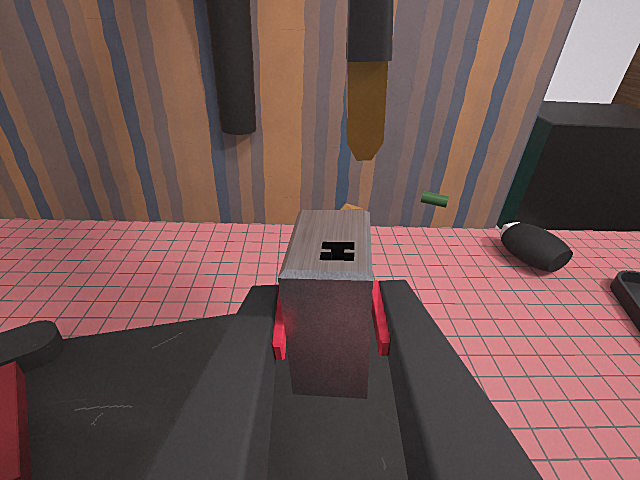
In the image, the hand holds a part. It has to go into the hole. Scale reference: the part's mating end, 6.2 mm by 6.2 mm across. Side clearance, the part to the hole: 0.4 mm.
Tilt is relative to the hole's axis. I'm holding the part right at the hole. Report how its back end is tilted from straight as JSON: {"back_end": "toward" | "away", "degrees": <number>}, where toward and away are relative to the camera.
{"back_end": "away", "degrees": 3}
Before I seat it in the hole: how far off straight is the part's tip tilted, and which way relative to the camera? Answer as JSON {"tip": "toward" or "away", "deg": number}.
{"tip": "toward", "deg": 3}
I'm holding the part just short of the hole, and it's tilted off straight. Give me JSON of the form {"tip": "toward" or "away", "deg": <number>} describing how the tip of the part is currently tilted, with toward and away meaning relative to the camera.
{"tip": "toward", "deg": 3}
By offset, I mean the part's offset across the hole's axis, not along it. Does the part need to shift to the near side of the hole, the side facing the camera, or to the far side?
near
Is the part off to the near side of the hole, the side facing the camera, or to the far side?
far
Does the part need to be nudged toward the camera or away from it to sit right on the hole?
Toward it
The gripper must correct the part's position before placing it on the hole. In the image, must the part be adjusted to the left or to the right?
To the left
